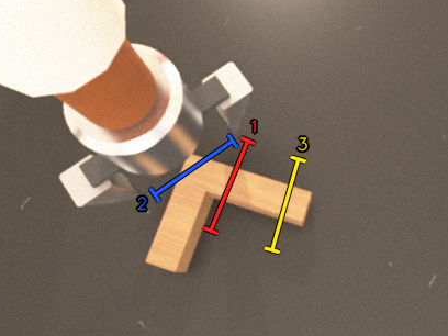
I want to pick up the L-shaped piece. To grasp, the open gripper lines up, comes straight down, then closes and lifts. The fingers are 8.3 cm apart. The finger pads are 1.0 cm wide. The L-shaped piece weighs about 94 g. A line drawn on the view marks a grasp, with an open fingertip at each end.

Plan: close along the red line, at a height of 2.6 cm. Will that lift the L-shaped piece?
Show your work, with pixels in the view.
Open fingertips: [210, 230] and [247, 140]
Way in: clear.
The fingers overlap it by 0.8 cm from their tips.
Width at the pads: 2.5 cm
Once gripped, the pads press on it head-on.
Weight: about 94 g
Center of mass: [221, 204], 1.9 cm horizontally from the middle of where it's gripped
The pads can hold that.
Answer: Yes.
